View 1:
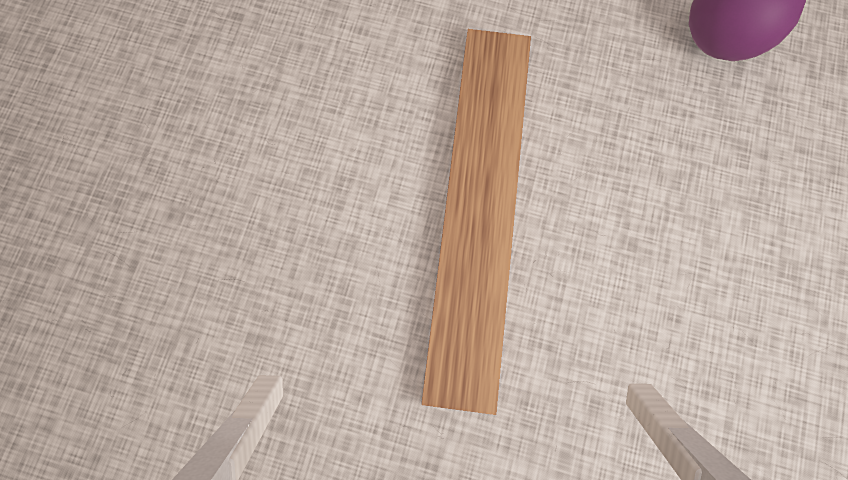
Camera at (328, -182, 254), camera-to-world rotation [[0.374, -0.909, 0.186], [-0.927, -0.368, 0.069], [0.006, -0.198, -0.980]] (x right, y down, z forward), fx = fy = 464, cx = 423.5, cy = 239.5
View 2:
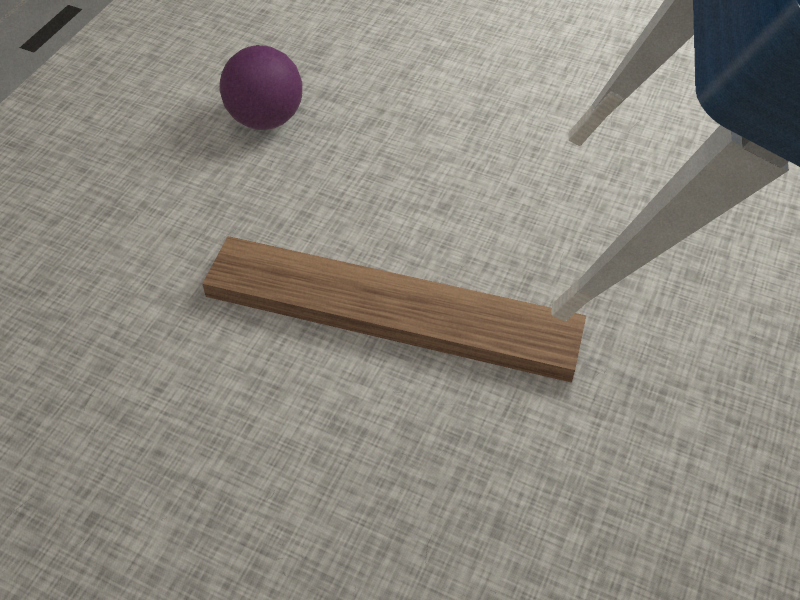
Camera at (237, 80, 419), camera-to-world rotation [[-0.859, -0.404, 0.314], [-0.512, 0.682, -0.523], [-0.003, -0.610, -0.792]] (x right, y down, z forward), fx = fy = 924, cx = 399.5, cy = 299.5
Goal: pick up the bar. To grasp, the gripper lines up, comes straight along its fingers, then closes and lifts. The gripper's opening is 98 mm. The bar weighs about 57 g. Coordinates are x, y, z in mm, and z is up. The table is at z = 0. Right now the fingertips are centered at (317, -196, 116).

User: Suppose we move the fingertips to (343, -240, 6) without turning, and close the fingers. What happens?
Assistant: A finger hits the bar on the way in.

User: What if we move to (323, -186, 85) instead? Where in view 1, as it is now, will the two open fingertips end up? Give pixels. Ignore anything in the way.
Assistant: (287, 349) and (564, 355)

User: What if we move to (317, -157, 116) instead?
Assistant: (161, 334) and (498, 341)

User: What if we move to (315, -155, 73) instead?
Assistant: (213, 336) and (471, 342)
